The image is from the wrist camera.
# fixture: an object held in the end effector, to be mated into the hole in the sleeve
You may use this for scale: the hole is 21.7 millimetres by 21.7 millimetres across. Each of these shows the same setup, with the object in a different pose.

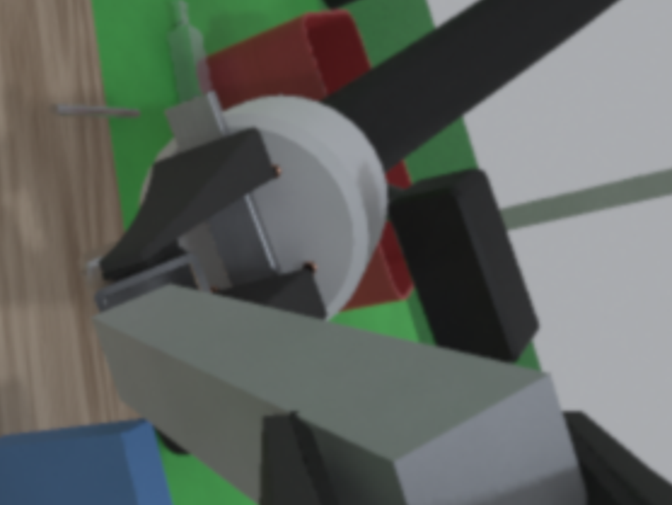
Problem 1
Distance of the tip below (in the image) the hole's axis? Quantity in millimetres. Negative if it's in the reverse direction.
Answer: 2
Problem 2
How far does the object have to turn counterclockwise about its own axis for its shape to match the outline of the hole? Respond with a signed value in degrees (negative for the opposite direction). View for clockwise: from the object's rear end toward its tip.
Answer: 2

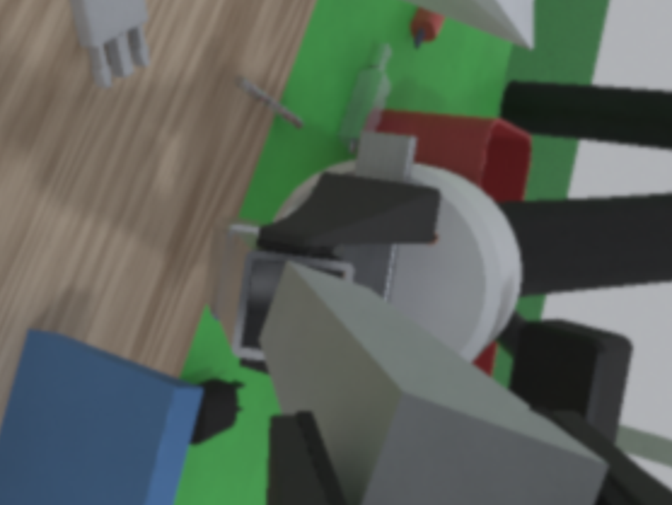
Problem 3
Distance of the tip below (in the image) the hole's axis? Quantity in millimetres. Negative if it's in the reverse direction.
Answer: -1
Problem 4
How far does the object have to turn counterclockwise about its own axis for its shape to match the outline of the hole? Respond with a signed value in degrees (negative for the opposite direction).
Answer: 11

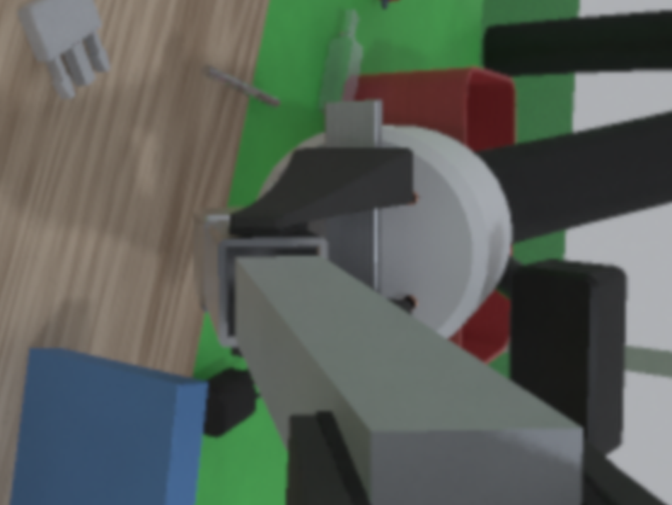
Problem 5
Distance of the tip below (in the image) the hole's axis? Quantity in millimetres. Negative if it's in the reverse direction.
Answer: 0
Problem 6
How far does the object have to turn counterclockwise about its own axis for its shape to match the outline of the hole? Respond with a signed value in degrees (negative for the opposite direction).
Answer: 0
